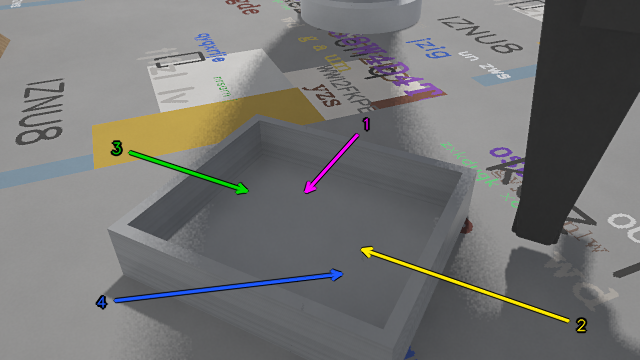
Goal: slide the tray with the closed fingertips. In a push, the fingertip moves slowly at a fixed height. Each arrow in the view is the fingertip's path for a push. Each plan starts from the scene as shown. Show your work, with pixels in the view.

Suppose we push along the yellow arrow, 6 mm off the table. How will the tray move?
Center of mass: (306, 228)
Path: (567, 320) to (362, 249)
The line of the push goes through the center of mass.
That leaves almost no lever to turn it.
Answer: It slides along with almost no turn.

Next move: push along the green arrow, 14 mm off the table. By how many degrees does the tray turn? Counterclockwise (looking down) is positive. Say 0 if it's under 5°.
Center of mass: (306, 228)
Path: (130, 152) to (246, 190)
The line of the push goes through the center of mass.
That leaves almost no lever to turn it.
Answer: 0
